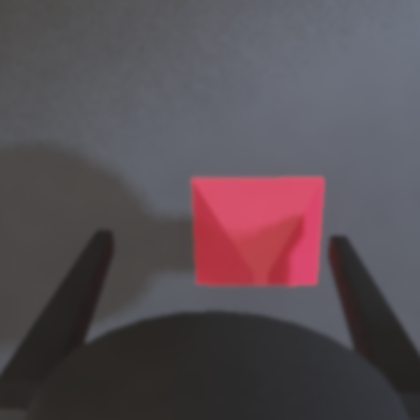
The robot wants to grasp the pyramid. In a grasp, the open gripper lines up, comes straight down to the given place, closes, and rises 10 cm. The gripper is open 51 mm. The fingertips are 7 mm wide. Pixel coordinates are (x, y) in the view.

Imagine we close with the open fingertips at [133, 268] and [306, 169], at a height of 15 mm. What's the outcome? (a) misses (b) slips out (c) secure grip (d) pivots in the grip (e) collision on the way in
a
